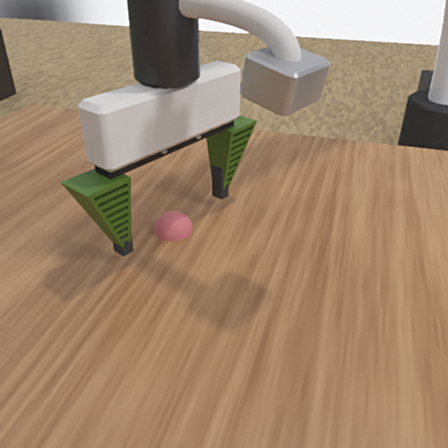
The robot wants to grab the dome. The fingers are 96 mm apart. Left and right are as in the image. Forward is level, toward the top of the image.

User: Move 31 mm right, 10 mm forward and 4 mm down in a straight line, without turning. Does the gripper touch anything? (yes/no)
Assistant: no
